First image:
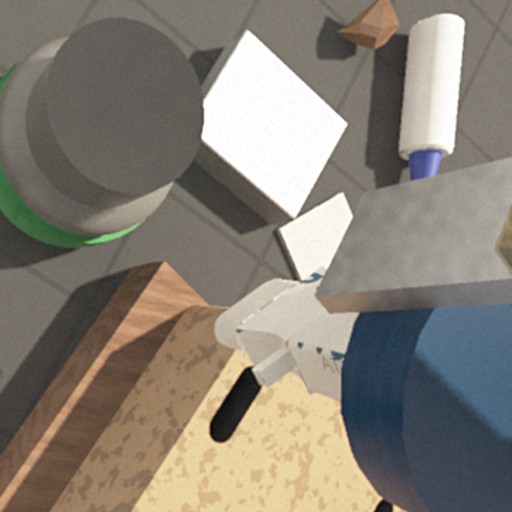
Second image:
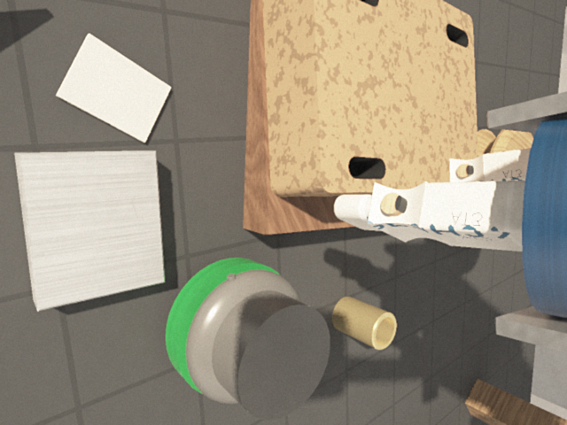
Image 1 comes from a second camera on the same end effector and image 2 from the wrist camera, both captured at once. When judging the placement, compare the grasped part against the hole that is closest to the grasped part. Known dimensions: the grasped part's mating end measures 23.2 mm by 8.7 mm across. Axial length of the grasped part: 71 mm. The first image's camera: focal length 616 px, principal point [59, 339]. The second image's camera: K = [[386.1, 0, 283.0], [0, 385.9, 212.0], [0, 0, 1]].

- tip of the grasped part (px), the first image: [250, 311]
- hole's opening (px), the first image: [236, 404]
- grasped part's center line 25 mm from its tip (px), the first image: [320, 327]
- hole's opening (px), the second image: [368, 168]
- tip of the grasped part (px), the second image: [352, 212]
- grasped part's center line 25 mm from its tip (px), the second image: [417, 215]
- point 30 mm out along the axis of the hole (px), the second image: [436, 158]
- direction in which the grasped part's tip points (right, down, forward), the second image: [-0.71, -0.03, 0.70]
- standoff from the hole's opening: 6.6 mm
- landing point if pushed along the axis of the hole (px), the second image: [338, 213]
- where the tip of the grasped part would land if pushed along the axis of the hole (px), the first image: [232, 310]
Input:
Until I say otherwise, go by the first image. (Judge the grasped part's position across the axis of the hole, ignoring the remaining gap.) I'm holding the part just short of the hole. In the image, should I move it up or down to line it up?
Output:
down
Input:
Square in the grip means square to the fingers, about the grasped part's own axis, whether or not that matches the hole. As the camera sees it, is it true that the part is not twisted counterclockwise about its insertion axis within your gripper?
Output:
Yes
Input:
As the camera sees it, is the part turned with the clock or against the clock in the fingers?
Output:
with
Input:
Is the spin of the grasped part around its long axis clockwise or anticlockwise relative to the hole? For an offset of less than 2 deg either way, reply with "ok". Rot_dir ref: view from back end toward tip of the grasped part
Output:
clockwise
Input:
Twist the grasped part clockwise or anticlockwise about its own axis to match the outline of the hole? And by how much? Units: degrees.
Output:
18 deg anticlockwise
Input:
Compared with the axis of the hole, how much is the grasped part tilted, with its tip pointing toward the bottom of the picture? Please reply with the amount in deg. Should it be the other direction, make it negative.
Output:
-5
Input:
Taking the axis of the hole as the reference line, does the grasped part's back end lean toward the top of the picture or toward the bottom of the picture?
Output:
down
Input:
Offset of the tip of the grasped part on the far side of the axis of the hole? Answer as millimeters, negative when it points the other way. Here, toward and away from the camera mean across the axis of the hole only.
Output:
-7.4
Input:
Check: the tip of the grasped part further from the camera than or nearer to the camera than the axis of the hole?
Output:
nearer
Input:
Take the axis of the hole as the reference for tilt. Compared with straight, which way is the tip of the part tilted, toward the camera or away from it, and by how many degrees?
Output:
Away from the camera, 6°
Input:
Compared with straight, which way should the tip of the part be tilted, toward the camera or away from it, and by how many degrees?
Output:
Toward the camera, 6°
